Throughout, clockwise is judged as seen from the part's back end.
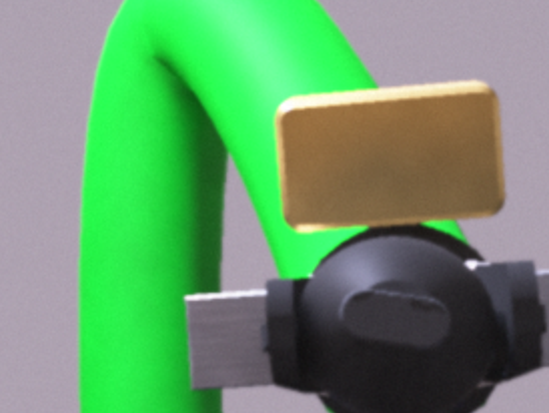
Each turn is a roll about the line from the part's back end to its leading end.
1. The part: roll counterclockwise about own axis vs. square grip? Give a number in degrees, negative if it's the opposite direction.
13
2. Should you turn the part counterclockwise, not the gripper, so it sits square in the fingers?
No
